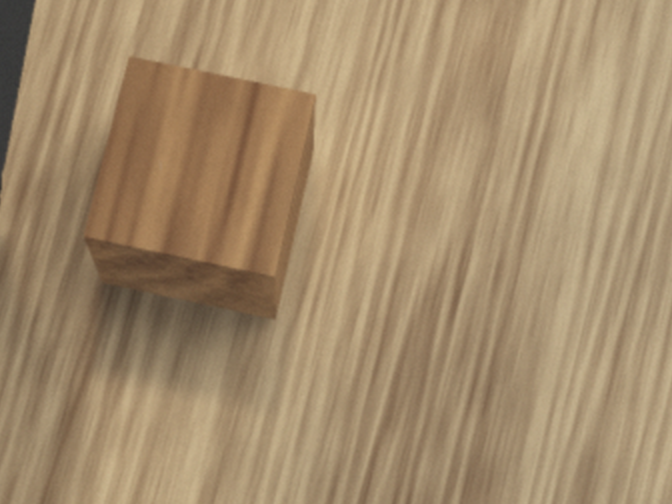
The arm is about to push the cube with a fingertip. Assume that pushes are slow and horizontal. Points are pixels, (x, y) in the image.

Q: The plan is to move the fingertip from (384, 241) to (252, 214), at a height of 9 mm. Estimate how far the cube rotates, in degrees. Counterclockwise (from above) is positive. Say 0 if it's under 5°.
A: 0

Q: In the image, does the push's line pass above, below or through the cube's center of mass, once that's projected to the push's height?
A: Through it

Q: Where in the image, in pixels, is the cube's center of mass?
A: (204, 192)
